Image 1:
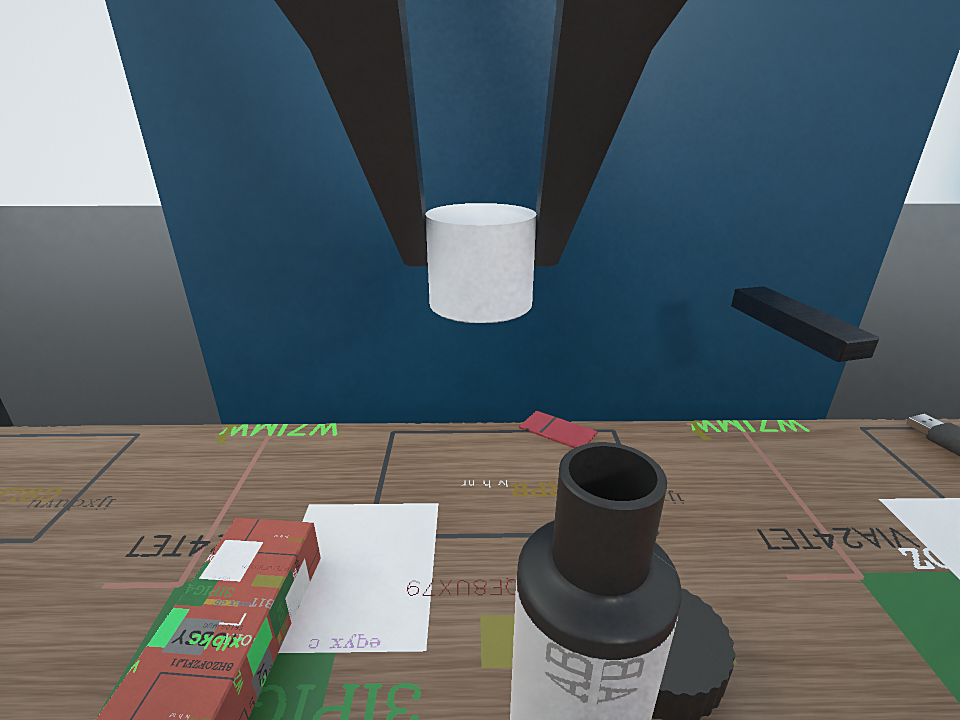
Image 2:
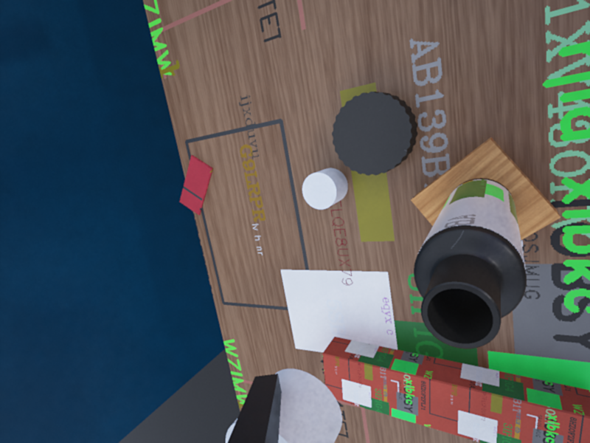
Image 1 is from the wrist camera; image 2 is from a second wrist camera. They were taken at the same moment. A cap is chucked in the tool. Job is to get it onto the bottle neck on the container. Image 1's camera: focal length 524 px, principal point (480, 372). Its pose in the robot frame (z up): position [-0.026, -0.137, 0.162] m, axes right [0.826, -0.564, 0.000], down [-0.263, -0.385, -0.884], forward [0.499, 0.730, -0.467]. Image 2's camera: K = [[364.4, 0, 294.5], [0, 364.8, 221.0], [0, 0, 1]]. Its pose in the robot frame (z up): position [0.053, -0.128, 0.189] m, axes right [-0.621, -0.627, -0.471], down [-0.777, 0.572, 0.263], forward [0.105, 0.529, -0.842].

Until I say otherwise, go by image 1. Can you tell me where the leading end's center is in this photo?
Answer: (480, 304)
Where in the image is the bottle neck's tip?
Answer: (612, 471)
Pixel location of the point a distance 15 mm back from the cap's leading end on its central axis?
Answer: (480, 225)
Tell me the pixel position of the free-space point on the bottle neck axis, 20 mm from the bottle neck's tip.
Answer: (630, 348)
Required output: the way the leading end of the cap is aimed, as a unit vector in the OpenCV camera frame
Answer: [0.00, 0.88, 0.47]
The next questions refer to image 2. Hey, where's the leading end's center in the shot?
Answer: (303, 404)
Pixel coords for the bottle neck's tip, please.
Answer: (458, 316)
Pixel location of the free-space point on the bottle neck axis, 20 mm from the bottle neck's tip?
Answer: (447, 374)
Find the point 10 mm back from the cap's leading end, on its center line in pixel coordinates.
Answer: (282, 436)
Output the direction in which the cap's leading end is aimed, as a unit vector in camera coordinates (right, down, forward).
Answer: [0.47, -0.26, 0.84]
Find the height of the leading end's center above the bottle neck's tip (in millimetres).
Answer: 13.6 mm
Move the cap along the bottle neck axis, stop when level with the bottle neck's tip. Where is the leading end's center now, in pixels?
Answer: (326, 370)
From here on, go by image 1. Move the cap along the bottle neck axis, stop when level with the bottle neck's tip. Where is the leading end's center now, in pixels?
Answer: (480, 367)
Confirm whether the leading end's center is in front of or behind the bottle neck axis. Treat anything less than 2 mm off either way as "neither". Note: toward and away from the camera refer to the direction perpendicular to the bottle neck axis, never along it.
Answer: behind
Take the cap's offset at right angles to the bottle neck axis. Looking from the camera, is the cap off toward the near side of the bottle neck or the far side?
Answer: Far side
